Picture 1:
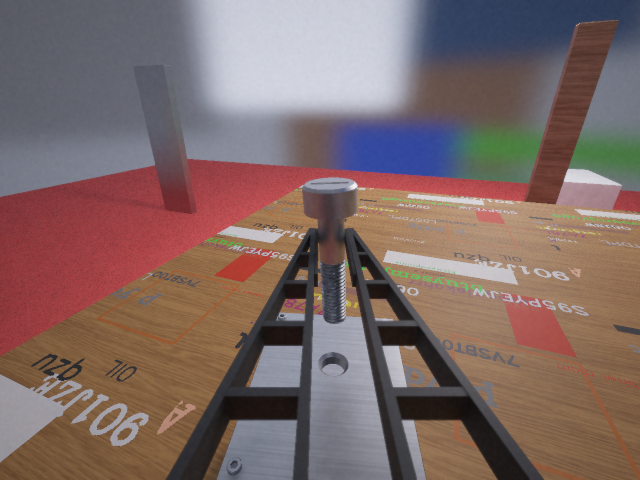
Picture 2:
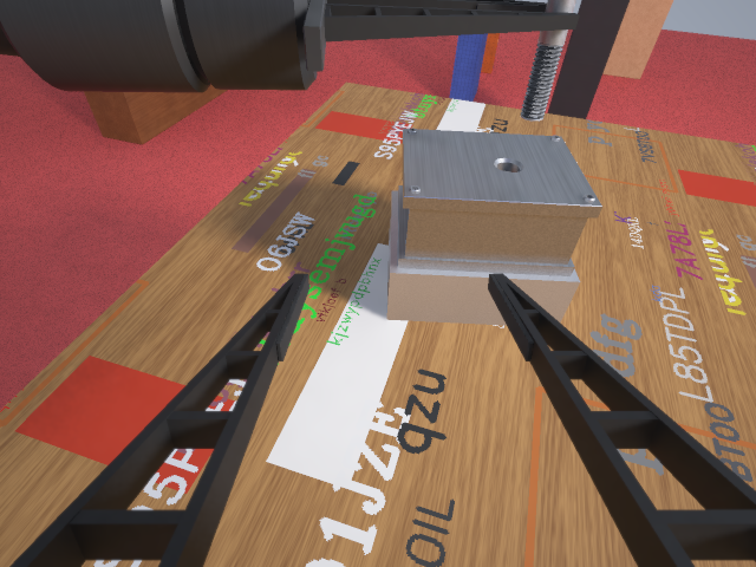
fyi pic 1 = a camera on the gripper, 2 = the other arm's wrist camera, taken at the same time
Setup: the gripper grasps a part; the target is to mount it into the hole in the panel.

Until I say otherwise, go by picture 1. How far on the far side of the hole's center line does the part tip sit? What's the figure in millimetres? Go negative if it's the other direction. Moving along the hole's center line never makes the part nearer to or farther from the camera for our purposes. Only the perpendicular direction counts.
5.0
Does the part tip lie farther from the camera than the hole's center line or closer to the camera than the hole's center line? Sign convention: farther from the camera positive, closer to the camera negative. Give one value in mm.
5.0
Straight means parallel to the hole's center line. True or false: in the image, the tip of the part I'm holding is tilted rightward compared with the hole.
True
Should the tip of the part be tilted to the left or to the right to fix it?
The tip should be tilted to the left.
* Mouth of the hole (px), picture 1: (333, 363)
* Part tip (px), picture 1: (334, 317)
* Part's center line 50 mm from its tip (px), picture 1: (331, 224)
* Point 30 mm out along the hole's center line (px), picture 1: (334, 318)
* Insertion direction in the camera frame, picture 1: [0.00, 0.91, 0.41]
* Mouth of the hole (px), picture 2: (508, 165)
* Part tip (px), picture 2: (531, 117)
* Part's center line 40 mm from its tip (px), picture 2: (555, 26)
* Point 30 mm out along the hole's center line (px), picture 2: (523, 110)
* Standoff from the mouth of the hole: 26.6 mm
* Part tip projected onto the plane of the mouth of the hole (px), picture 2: (517, 165)
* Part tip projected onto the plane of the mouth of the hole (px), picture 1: (333, 356)
